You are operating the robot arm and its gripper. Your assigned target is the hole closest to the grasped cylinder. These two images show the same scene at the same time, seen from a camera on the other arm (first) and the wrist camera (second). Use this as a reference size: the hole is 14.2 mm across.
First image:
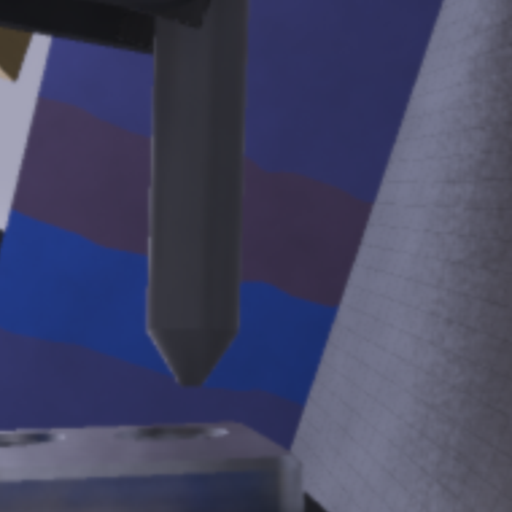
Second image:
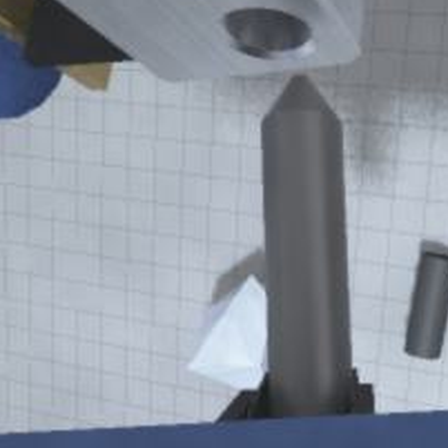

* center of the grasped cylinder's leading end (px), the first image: (190, 386)
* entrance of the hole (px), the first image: (170, 433)
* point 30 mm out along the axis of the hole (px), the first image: (163, 218)
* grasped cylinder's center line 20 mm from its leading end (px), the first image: (194, 249)
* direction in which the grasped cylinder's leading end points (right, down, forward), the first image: [-0.03, 1.00, 0.03]
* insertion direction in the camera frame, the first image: [0.04, 1.00, 0.09]
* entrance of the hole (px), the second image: (267, 35)
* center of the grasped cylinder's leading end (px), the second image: (300, 78)
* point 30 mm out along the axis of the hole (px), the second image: (259, 211)
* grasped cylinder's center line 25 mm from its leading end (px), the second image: (305, 224)
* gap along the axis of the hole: 6.2 mm
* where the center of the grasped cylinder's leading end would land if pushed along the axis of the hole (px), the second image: (301, 43)
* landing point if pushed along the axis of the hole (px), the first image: (192, 428)
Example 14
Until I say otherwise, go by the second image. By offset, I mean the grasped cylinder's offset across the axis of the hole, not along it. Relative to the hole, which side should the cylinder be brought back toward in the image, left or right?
Left
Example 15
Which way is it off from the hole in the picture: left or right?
Right
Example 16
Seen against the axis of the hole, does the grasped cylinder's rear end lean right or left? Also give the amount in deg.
right, 4°
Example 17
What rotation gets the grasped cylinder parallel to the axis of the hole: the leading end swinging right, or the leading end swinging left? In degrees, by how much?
right, 4°
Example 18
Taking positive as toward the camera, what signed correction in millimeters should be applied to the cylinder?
+1.3 mm
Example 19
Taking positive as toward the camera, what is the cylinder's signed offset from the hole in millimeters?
-1.3 mm
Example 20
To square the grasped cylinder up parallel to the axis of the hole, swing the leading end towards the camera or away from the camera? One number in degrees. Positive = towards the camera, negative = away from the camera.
-2
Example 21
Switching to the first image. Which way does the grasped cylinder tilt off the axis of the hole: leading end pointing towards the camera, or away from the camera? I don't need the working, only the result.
towards
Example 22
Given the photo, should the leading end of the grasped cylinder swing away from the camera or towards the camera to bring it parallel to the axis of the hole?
away
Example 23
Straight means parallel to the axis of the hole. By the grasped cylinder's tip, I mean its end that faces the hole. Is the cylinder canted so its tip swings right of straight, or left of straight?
Left
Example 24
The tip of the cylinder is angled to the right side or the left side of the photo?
It is angled to the left side.
